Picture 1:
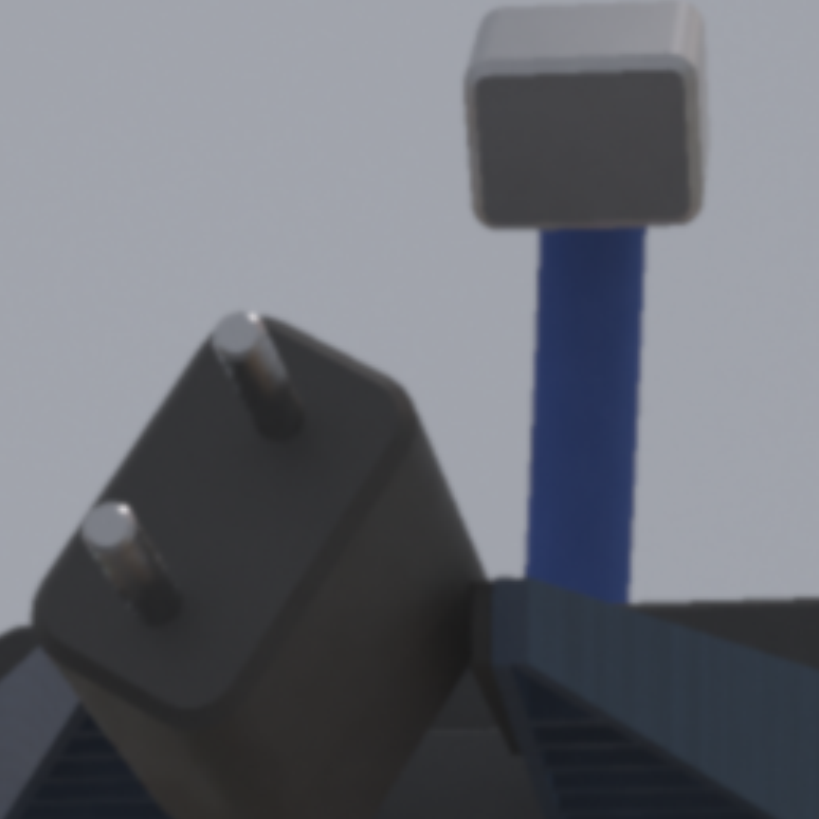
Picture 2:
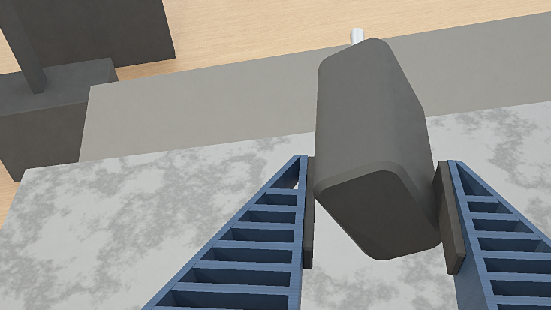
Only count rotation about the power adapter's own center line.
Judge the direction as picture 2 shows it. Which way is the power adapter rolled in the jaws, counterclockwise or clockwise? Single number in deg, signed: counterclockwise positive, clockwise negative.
+30.9
